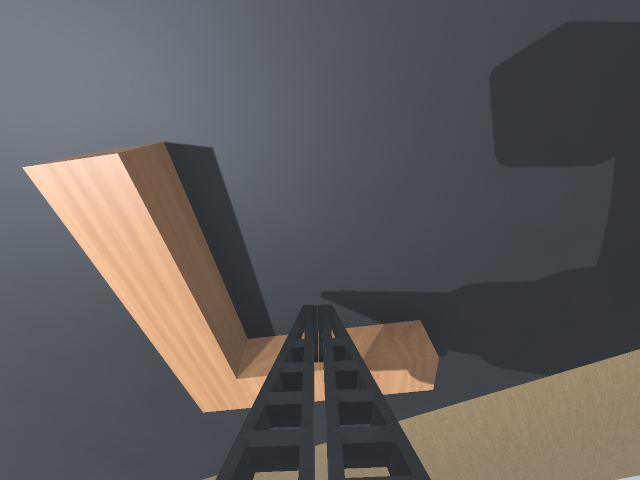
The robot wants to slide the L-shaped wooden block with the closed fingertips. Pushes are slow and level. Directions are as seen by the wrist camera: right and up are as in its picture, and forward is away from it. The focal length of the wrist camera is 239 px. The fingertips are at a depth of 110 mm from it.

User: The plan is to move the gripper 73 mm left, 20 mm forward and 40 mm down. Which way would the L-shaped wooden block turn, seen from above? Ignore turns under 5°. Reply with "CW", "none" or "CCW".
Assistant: none

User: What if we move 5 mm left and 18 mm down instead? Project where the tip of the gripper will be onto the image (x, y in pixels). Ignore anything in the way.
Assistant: (306, 346)
